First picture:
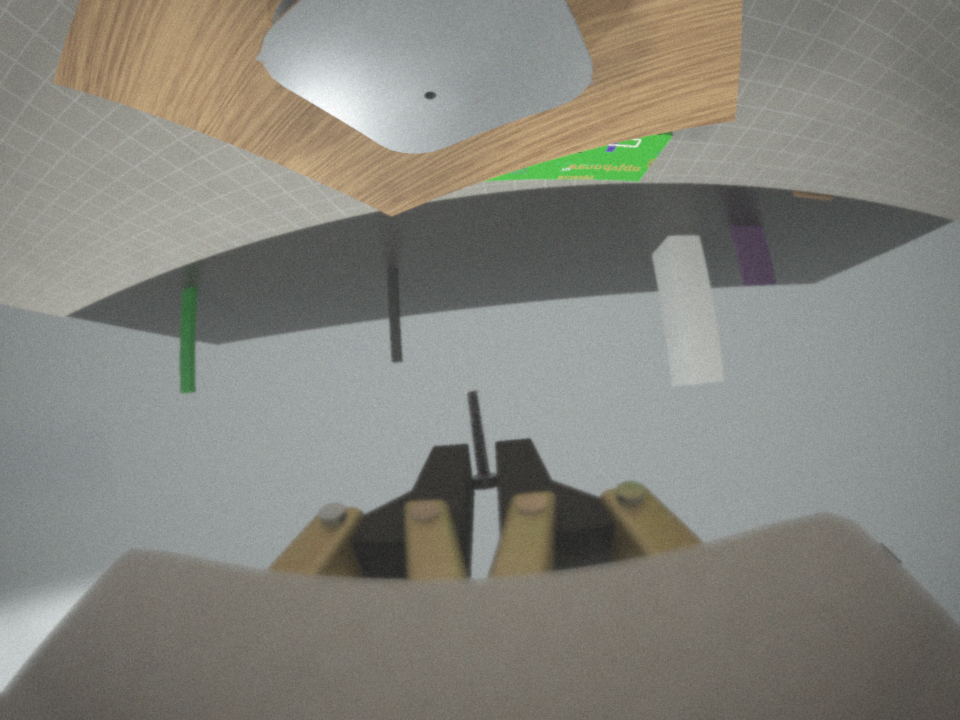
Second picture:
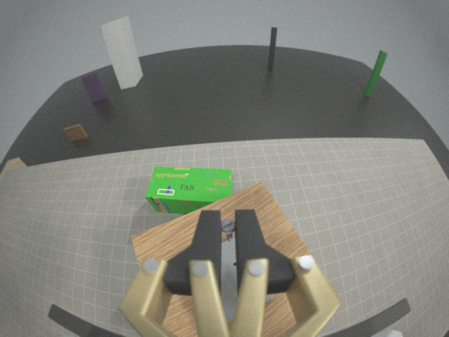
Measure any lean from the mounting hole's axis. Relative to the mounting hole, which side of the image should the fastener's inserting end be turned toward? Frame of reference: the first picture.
Right
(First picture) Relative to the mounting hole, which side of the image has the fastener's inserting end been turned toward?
Left
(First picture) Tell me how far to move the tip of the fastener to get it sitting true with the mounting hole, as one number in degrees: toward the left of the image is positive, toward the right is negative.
-3°
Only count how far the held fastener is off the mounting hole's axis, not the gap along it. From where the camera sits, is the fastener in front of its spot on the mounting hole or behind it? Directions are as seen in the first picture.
behind
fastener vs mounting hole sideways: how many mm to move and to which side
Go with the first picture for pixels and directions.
4.7 mm, left
